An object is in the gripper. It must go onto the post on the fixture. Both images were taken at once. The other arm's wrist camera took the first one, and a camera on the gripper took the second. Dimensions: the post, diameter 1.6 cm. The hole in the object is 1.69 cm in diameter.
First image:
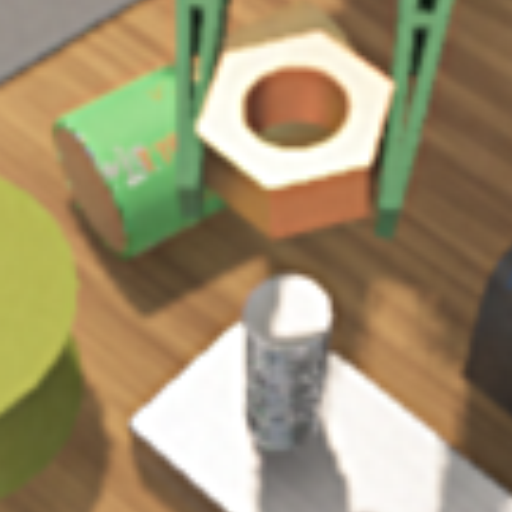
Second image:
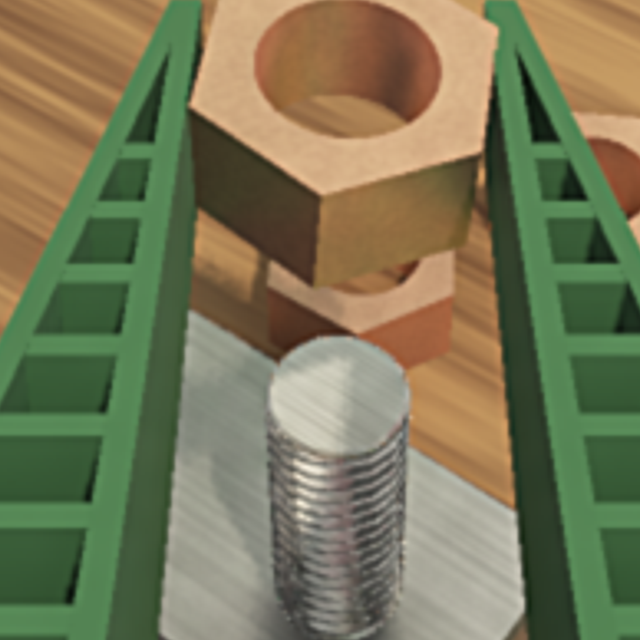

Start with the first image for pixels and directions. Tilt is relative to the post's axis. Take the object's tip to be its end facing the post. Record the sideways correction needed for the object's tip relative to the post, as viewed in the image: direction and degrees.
Left, 3°
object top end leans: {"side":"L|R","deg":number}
{"side":"L","deg":3}
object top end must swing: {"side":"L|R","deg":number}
{"side":"R","deg":3}
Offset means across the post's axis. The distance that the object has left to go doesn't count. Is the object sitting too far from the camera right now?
Yes
